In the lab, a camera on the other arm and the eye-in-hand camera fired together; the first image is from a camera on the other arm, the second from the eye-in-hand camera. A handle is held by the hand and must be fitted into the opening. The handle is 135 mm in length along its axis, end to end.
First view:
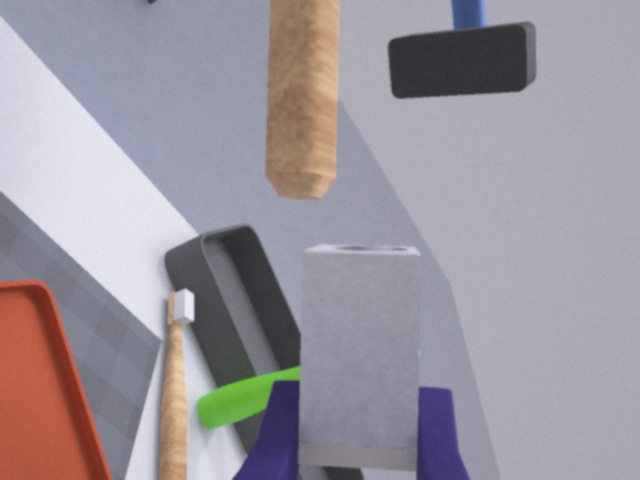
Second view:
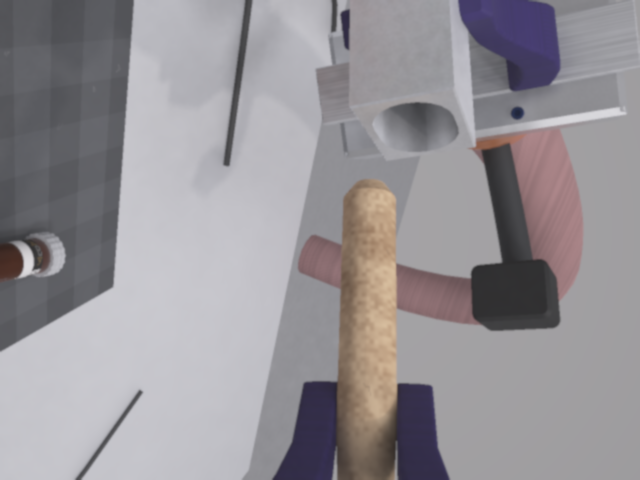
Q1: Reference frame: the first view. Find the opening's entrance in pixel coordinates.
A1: (364, 248)

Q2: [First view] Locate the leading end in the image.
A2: (300, 197)

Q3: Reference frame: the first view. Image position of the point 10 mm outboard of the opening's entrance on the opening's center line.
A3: (365, 199)

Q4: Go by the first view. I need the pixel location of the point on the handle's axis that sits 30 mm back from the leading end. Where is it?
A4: (304, 47)

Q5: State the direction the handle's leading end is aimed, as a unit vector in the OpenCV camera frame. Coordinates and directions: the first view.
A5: [-0.03, 1.00, -0.03]

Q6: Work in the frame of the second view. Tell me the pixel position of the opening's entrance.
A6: (416, 129)

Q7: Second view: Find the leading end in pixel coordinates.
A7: (370, 188)

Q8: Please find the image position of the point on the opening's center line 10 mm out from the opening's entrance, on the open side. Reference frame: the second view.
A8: (417, 170)

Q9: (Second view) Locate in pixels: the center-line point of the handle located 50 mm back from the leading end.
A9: (367, 412)

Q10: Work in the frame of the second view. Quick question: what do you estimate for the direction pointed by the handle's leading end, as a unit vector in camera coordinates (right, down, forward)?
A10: [0.04, -0.93, 0.38]

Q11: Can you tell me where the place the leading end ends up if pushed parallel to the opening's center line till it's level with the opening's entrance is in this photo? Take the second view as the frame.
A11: (369, 149)

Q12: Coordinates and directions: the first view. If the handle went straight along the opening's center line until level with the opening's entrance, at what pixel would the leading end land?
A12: (299, 248)

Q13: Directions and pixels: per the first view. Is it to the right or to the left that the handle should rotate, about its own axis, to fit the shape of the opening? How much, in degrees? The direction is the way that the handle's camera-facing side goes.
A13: right, 16°

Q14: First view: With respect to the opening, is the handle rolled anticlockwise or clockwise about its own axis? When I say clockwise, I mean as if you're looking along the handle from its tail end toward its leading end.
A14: clockwise

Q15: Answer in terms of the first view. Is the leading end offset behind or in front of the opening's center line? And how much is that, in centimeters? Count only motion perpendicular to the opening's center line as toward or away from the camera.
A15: in front, 0.49 cm

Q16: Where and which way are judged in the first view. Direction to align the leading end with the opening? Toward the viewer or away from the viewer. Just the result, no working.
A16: away

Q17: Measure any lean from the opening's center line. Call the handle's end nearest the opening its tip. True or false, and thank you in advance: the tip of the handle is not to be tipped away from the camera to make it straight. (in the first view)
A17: False

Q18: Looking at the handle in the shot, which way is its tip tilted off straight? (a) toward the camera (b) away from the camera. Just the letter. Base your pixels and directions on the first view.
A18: a

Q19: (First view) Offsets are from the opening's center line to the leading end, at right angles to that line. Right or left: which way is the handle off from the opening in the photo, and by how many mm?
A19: Left, 13.3 mm

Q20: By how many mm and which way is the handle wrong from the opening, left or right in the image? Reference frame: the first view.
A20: 13.3 mm left

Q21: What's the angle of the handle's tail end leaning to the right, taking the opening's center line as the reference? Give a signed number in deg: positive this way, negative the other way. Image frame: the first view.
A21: 0

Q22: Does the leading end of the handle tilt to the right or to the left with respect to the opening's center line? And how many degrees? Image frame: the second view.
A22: right, 1°

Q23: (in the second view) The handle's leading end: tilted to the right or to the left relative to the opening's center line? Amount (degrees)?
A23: right, 1°

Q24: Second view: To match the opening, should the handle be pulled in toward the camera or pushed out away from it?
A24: Pulled in

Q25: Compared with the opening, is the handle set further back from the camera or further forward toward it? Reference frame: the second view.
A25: Further back
